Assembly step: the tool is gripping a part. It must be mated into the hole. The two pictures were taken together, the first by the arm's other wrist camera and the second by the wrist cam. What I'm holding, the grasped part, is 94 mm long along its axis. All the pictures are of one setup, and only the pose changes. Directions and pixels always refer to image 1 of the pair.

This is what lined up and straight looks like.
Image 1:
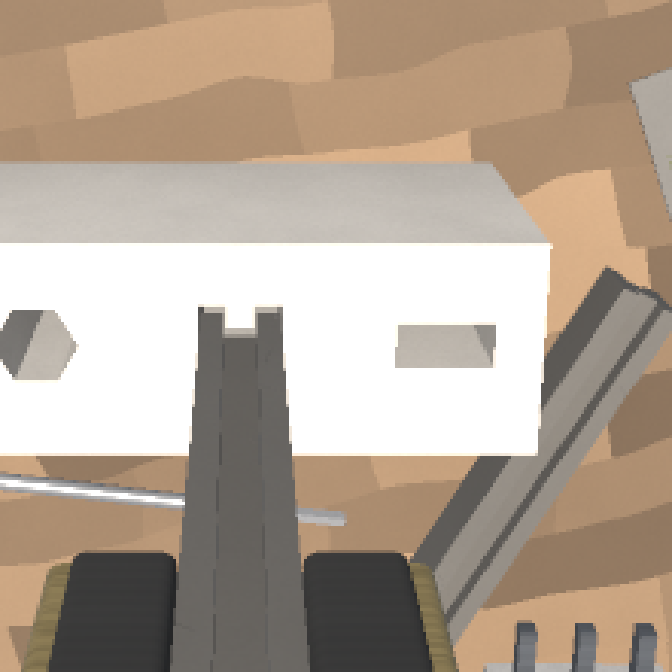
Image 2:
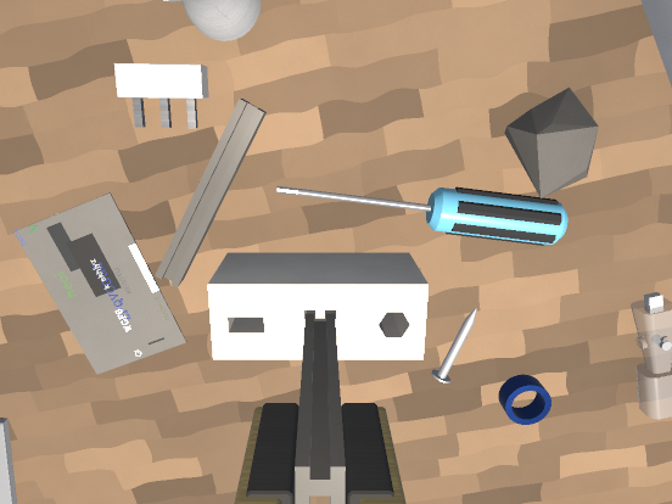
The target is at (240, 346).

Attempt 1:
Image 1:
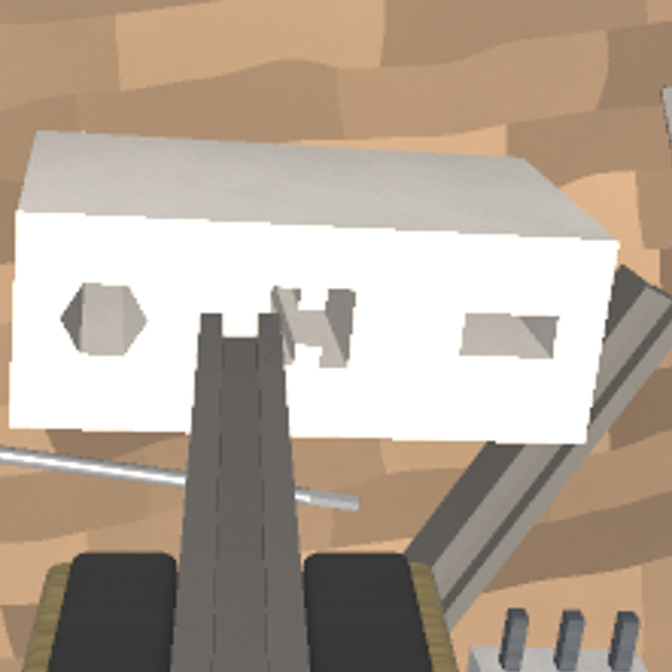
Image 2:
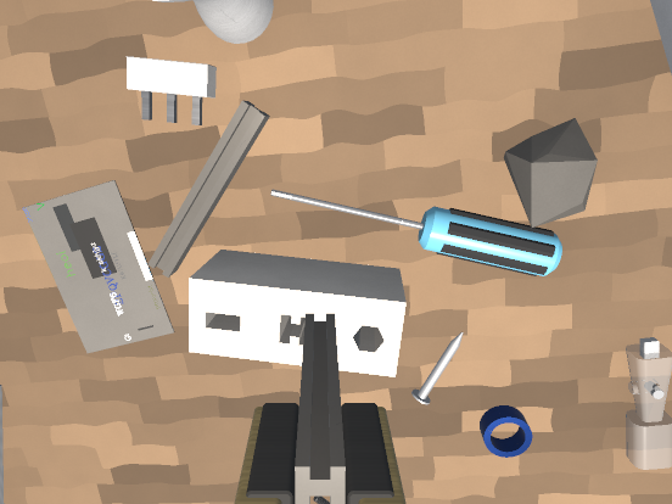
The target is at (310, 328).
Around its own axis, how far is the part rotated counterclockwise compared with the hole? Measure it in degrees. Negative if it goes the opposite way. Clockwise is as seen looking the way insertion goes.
5
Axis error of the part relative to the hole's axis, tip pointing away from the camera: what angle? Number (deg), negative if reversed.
2
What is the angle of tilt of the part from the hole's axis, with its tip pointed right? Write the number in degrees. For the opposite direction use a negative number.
5
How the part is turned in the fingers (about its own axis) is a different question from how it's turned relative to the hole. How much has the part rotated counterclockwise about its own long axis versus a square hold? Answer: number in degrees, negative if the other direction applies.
0
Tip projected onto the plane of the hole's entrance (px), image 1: (239, 347)
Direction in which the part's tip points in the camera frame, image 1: [0.00, -0.26, 0.97]

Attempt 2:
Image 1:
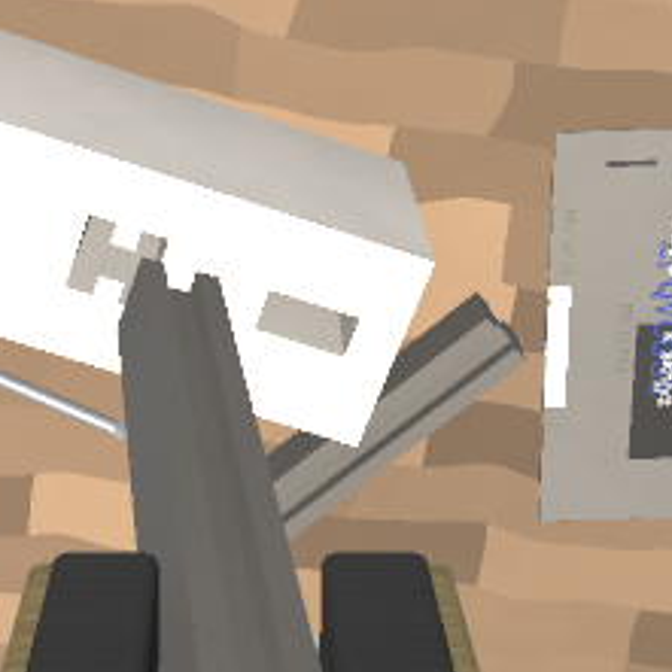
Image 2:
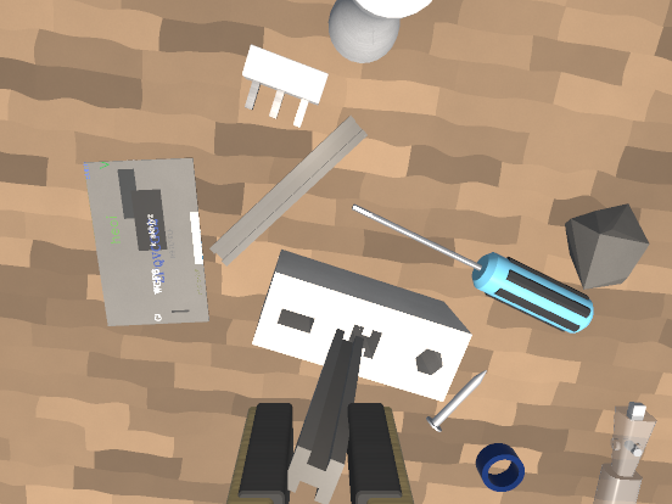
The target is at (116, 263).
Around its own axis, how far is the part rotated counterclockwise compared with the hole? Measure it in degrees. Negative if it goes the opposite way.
-1
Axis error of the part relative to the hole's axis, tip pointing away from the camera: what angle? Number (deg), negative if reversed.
-1
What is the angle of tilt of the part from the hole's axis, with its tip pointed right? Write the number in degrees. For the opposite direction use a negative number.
-10
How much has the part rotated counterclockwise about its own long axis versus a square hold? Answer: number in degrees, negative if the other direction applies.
-19
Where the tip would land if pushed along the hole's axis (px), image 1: (172, 276)
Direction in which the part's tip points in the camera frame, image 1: [-0.13, -0.37, 0.92]
